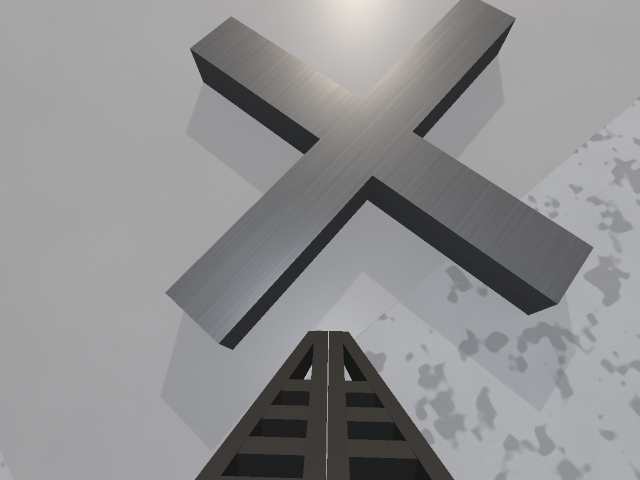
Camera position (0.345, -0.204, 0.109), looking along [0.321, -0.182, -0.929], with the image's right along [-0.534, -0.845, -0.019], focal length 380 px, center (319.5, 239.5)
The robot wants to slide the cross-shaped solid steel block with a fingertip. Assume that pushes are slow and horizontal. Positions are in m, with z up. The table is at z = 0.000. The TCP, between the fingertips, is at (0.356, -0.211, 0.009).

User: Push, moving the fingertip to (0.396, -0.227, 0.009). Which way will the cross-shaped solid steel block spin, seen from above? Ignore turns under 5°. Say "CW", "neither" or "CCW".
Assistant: CW

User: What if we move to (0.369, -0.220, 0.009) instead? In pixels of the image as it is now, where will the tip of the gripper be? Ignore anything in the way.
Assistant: (327, 279)
